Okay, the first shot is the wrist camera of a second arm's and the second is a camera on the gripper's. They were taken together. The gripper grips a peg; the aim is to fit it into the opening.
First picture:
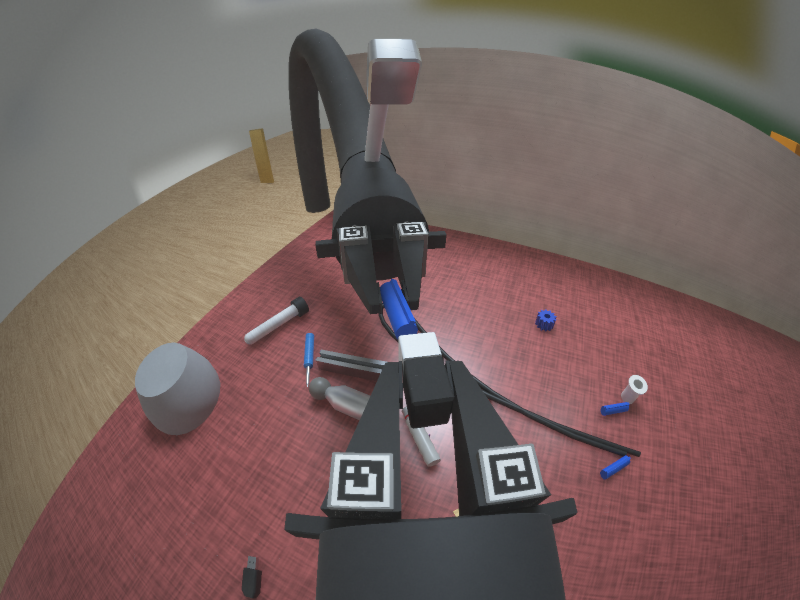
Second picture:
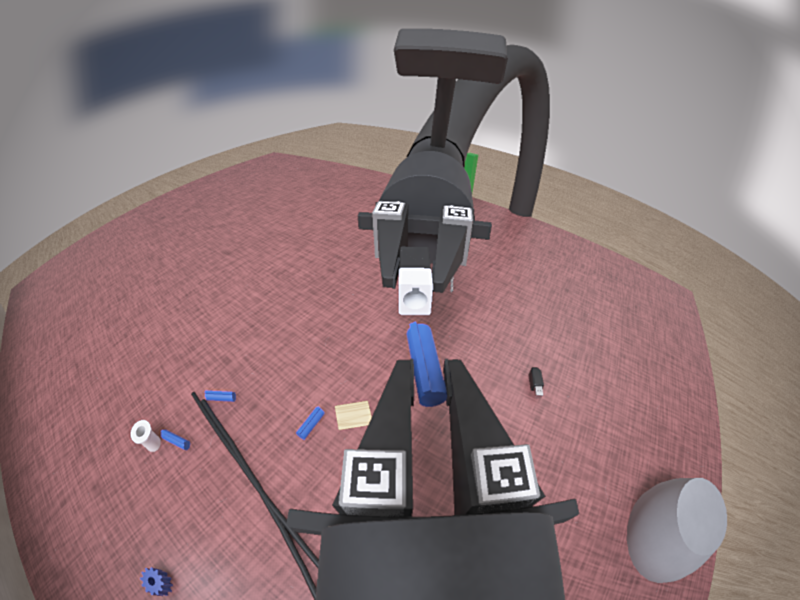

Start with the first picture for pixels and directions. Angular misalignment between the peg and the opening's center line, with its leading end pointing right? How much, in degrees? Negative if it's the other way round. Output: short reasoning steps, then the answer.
Leading end at (406, 332)
30 mm back along its center line: (390, 294)
If it were straight, that would be at (398, 293)
The difference has a component of 7.5 px left
At about 1.86 px/mm, that's 7.5 / 1.86 = 4.0 mm
Its tail end leans asin(4.0 / 30) = 8° that way, so its leading end points right
Answer: 8
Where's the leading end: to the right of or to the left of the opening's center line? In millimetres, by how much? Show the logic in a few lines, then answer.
Leading end at (406, 332), opening at (416, 349)
Gap along the axis ≈ 15.7 mm
Pushed straight in, it lands at (412, 357)
Its miss has a component of 5.8 px left
Scale that way ≈ 2.34 px/mm
Offset = 5.8 / 2.34 = 2.5 mm
Answer: Left, 2.5 mm
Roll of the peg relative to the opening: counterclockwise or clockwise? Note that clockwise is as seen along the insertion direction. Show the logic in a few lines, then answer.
Across its leading end, its midline runs from (396, 331) to (416, 333)
Matched to the opening, that would run from (395, 334) to (417, 330)
So it's rolled about 24° counterclockwise
Answer: Counterclockwise
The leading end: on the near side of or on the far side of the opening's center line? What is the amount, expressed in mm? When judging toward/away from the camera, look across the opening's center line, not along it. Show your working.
The first picture: leading end at (406, 332), opening at (416, 349)
The second picture: leading end at (418, 332), opening at (415, 299)
Let g be the gap along the axis, d the offset away from the first picture's camera, and s the offset to the right in the first picture
s ≈ -2.5 mm
In the first picture it looks 8.6 mm out along the axis: 0.76 g - 0.66 d - 0.01 s = 8.6
In the second picture it looks 14.4 mm out along the axis: 0.66 g + 0.73 d - 0.17 s = 14.4
Solving: g = 15.6 mm, d = 5.0 mm
Answer: Far side, 5.0 mm
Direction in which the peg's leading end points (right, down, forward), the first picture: [0.28, 0.63, -0.73]
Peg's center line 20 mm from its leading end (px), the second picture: (426, 369)
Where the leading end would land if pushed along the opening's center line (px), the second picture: (418, 308)
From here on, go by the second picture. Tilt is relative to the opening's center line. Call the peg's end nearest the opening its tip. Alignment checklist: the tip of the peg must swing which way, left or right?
right
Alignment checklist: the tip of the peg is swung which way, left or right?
left
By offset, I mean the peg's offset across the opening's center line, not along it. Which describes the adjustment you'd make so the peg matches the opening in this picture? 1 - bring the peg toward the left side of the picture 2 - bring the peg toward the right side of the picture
1
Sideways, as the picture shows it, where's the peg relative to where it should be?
Too far right
